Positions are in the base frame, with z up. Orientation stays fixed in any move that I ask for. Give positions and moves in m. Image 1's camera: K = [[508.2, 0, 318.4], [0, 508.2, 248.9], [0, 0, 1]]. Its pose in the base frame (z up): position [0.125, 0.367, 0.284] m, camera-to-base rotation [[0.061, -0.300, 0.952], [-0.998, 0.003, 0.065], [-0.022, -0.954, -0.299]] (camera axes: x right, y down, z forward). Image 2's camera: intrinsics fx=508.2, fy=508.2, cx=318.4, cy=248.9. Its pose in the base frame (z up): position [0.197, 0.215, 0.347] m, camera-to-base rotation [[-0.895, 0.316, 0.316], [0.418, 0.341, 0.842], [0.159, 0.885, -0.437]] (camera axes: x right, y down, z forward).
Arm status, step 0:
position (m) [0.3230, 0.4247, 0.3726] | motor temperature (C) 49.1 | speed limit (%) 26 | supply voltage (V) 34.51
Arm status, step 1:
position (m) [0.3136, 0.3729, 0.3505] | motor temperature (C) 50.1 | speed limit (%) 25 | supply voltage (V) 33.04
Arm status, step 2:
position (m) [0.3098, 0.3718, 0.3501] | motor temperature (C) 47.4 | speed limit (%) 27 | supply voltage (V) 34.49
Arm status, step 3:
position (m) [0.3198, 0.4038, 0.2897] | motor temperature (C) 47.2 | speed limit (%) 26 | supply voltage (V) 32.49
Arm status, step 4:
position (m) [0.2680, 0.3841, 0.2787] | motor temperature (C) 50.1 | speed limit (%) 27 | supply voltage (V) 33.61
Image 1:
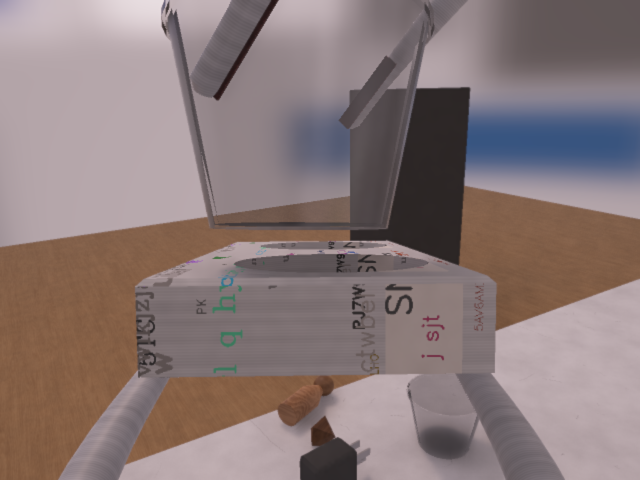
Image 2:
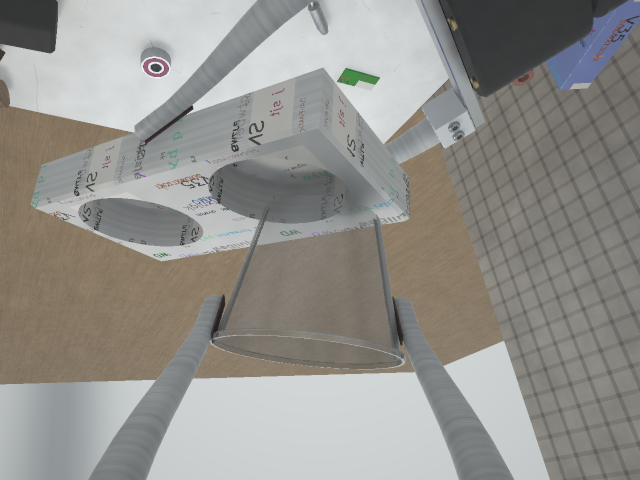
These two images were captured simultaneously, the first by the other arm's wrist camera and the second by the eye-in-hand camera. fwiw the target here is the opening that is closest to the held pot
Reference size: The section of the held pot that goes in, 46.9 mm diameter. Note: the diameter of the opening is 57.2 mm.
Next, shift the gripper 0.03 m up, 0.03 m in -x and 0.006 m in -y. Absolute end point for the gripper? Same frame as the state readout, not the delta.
[0.2380, 0.3781, 0.3087]

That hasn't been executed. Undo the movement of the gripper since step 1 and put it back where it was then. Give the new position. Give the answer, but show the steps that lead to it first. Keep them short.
Now at [0.2680, 0.3841, 0.2787]
Move by [0.0456, -0.0112, 0.0718]
x: 0.2680 + 0.0456 = 0.3136
y: 0.3841 - 0.0112 = 0.3729
z: 0.2787 + 0.0718 = 0.3505
=> [0.3136, 0.3729, 0.3505]

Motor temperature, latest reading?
50.1 C

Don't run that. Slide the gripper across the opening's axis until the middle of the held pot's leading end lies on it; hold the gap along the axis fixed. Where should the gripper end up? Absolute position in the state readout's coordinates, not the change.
[0.2833, 0.3763, 0.2751]
